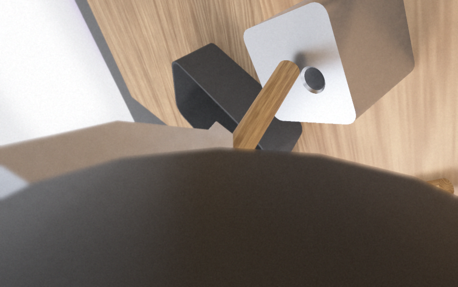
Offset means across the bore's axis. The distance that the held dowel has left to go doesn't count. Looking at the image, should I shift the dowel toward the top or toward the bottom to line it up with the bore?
Shift it toward the bottom of the image.
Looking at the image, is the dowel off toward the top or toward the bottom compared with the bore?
It's off toward the top of the image.
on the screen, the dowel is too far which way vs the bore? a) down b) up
b
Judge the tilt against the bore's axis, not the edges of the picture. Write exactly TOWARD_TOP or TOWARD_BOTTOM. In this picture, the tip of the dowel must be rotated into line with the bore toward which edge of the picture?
TOWARD_BOTTOM
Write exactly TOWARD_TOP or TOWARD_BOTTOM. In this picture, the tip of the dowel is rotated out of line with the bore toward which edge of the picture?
TOWARD_TOP
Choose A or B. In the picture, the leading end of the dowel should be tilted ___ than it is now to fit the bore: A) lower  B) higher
A
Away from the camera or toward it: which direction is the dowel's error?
Away from the camera.
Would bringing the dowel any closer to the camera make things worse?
No
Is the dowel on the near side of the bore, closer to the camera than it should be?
No
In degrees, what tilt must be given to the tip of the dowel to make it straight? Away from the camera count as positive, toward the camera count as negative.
-4°
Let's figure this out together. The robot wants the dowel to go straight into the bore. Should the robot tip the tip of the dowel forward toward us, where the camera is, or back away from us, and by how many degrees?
Forward toward us, 4 degrees.
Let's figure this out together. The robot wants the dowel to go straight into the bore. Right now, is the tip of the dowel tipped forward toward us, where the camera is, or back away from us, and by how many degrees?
Back away from us, 4 degrees.
